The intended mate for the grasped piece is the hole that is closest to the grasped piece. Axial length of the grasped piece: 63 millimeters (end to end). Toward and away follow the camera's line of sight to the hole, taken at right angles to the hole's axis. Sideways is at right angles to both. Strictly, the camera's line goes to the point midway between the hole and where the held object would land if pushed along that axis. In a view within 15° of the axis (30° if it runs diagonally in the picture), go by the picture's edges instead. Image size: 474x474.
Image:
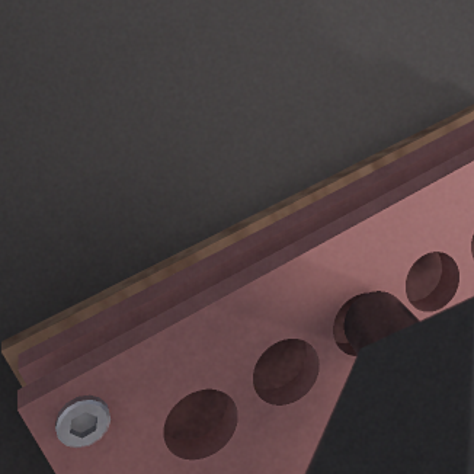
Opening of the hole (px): (363, 324)
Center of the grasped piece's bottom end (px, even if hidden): (372, 319)
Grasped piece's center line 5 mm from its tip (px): (381, 330)
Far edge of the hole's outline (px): (385, 341)
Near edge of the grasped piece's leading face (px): (356, 306)
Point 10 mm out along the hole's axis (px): (390, 346)
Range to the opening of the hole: 12.3 cm
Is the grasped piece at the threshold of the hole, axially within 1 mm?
Yes
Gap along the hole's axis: 0.6 mm
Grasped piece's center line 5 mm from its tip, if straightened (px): (386, 329)
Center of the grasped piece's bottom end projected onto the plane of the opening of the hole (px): (371, 318)
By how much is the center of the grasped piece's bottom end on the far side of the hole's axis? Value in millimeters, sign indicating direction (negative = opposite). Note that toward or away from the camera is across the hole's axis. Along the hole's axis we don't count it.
0.4
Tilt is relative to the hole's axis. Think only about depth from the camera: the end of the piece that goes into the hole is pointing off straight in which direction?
Away from the camera
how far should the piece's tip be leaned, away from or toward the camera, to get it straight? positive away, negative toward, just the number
-6°
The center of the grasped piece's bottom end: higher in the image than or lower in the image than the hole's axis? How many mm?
Higher, 1.5 mm
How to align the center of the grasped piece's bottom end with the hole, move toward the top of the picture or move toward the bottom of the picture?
Down
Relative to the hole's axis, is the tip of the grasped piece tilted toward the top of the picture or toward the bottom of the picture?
Up
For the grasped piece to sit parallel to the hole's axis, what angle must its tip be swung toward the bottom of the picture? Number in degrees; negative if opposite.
5
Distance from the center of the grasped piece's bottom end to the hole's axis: 1.5 mm
